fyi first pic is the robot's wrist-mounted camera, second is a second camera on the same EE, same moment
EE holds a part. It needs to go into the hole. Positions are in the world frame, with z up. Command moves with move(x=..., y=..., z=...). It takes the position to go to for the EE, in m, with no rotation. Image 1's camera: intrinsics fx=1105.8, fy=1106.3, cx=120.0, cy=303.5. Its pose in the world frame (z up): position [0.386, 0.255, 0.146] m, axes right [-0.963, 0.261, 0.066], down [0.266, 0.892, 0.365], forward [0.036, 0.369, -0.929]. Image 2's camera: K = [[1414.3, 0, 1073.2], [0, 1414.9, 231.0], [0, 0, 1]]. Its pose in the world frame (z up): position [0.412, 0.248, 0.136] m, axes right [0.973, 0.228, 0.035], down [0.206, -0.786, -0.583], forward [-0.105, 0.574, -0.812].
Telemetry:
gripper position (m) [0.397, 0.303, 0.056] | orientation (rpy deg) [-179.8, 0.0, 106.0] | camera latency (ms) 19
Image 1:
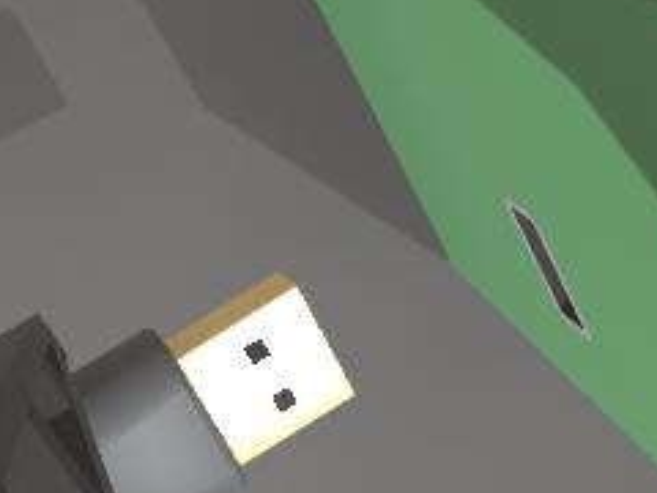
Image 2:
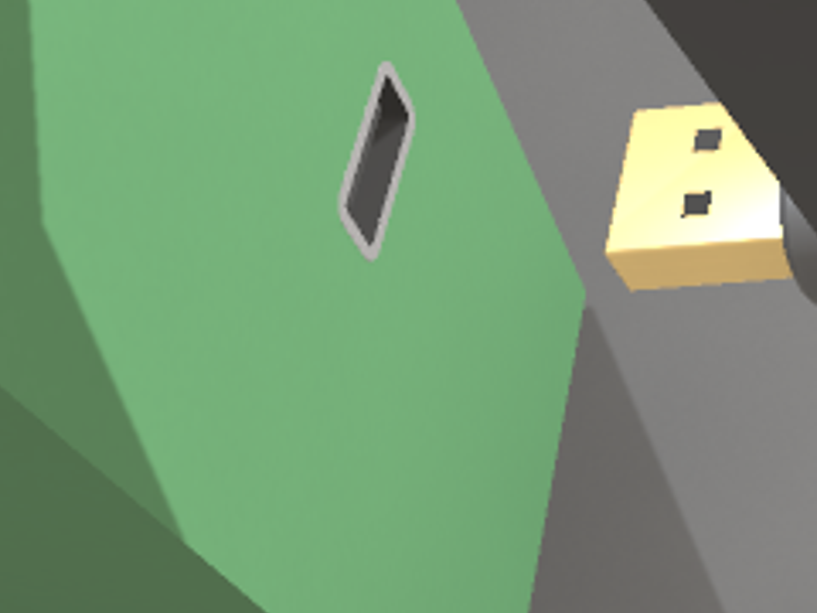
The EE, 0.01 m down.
move(x=0.397, y=0.303, z=0.046)
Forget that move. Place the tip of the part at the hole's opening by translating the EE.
move(x=0.374, y=0.306, z=0.049)
